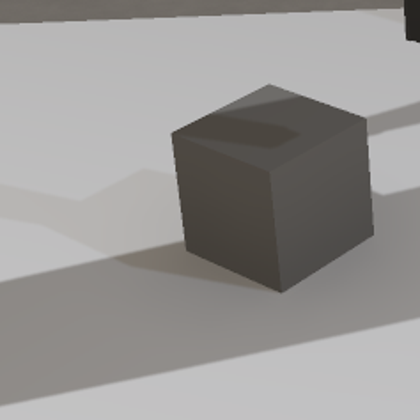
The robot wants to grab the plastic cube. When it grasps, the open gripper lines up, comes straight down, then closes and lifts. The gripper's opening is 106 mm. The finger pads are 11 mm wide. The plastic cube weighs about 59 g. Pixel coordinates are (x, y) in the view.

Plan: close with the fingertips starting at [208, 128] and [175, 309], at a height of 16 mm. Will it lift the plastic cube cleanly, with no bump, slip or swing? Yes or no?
No
